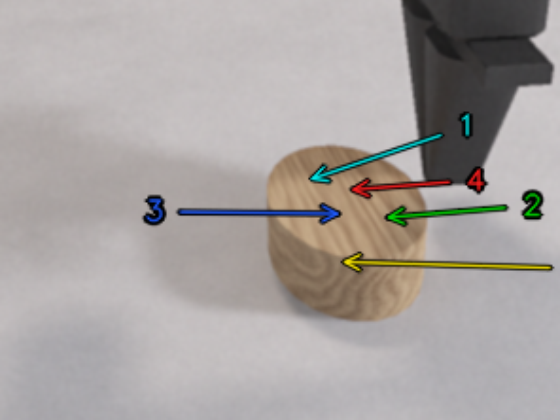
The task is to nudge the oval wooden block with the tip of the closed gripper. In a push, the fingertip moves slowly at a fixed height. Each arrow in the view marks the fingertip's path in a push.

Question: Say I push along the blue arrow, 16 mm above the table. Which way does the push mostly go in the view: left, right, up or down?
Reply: right

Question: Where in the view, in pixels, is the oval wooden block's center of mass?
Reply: (344, 227)

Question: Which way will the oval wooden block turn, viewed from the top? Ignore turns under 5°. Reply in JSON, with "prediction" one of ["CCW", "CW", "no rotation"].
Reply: {"prediction": "no rotation"}
